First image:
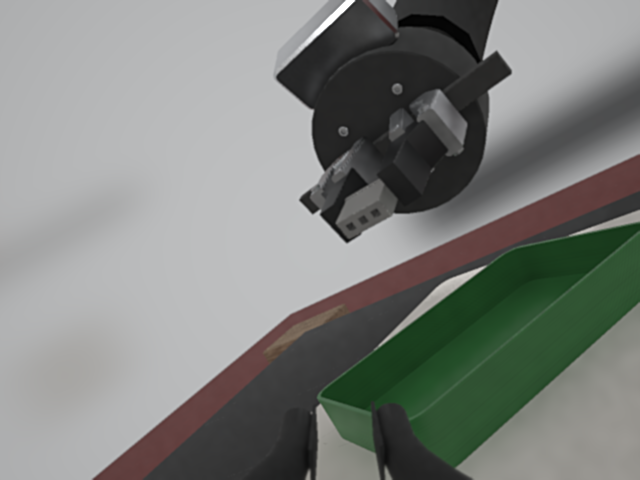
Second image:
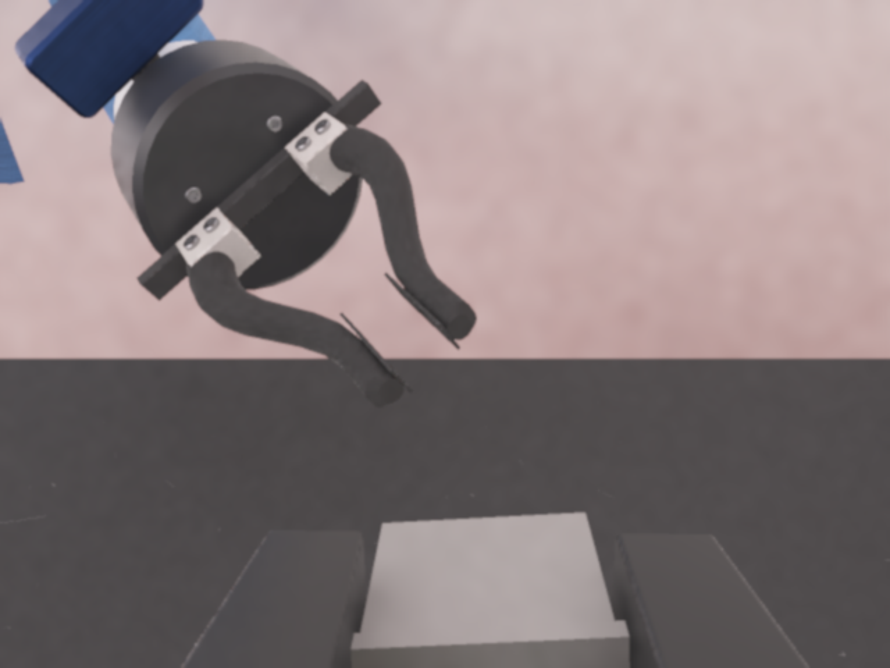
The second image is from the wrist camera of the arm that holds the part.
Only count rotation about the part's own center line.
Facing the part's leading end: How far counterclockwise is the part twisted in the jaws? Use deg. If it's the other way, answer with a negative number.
-4
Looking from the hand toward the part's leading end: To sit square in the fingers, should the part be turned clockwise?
yes
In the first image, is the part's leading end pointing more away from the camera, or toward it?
toward
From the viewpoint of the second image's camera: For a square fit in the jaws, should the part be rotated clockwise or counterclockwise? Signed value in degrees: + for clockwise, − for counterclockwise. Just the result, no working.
4
